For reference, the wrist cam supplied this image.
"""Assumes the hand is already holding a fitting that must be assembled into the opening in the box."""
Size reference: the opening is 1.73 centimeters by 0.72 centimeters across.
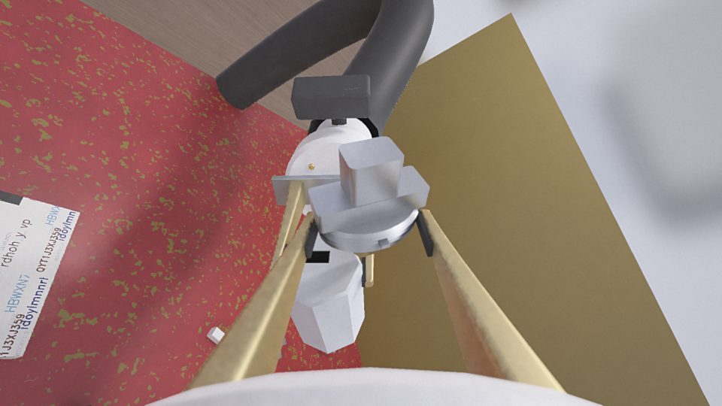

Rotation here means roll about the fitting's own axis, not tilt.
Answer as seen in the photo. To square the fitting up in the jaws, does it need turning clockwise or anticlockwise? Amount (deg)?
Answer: 21 deg clockwise
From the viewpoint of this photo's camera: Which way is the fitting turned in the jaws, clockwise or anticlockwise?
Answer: Anticlockwise
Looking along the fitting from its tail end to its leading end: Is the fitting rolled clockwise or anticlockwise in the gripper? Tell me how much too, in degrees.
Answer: 21 deg anticlockwise
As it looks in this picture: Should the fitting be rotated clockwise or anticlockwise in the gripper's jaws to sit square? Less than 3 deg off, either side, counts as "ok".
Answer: Clockwise
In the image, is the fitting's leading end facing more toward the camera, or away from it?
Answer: Away
